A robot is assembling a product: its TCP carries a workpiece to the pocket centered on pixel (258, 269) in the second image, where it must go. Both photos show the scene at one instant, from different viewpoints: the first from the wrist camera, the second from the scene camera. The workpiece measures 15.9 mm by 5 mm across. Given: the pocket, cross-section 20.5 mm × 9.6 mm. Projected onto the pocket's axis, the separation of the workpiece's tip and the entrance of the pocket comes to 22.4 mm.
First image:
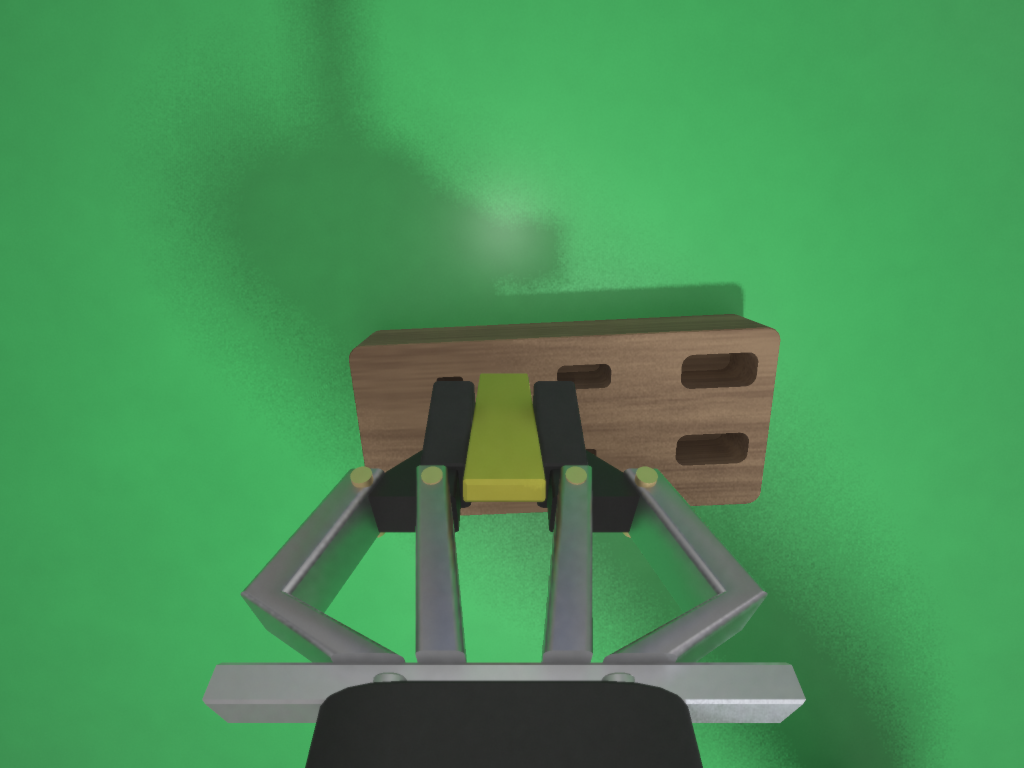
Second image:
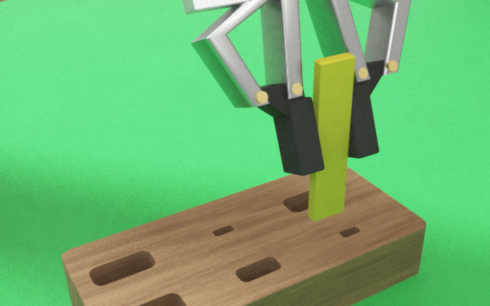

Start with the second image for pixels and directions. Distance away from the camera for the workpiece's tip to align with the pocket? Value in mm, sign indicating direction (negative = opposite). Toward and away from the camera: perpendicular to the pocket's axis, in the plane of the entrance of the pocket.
-11.4
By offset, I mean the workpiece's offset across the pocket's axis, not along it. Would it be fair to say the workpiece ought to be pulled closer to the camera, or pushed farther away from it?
pulled
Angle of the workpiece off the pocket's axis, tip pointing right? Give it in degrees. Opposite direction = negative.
0
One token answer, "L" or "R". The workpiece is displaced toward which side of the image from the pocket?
R
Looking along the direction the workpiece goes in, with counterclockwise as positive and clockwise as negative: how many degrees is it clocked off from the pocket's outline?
-3°
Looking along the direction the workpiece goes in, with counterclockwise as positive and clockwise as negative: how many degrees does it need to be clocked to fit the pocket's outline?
3°
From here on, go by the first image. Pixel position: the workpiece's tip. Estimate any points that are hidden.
(503, 379)
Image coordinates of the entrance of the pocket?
(584, 376)
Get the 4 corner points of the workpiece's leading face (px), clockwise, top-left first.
(482, 374), (525, 374), (525, 384), (482, 384)
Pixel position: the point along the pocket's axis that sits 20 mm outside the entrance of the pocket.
(593, 393)
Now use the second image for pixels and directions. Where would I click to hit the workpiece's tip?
(325, 214)
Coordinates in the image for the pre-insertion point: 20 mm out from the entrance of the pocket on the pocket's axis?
(258, 233)
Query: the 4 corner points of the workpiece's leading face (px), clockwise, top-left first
(309, 217), (337, 208), (341, 212), (314, 221)
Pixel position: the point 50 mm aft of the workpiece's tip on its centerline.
(331, 111)
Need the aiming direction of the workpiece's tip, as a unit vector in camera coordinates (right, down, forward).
[0.02, 0.87, 0.50]
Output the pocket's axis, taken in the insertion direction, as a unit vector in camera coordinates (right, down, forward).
[0.02, 0.87, 0.50]
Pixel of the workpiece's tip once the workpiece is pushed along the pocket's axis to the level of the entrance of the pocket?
(323, 255)
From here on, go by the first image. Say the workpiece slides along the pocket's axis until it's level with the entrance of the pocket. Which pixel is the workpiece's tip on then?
(503, 362)
